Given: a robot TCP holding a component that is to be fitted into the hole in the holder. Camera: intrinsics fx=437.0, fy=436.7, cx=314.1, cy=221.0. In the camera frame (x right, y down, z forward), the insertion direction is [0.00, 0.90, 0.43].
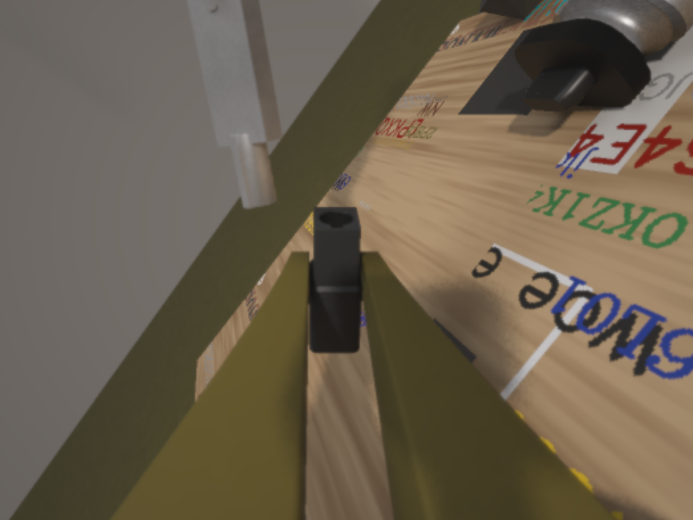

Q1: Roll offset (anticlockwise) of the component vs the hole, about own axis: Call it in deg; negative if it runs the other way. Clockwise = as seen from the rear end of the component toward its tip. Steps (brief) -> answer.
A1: Across its tip, its midline runs from [250, 203] to [272, 203]
Matched to the hole, that would run from [246, 205] to [276, 201]
So it's rolled about 35° clockwise
=> -35
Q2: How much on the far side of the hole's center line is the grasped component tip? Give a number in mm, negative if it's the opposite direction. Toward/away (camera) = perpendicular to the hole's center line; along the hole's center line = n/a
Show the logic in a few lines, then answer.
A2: Tip at [261, 203], hole at [336, 217]
Gap along the axis ≈ 5.5 mm
Pushed straight in, it lands at [262, 219]
Its miss has a component of 0.0 px nearer to the camera
Scale that way ≈ 1.31 px/mm
Offset = 0.0 / 1.31 = 0.0 mm
=> 0.0
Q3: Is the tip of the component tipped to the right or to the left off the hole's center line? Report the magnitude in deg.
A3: right, 9°
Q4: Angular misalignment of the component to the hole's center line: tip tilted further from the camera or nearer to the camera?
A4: nearer
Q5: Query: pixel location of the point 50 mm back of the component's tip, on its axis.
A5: [228, 34]
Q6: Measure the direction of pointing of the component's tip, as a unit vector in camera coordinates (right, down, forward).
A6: [0.16, 0.95, 0.26]
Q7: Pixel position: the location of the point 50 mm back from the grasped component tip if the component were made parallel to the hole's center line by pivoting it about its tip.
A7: [251, 30]
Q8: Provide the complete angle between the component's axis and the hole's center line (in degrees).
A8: 14°
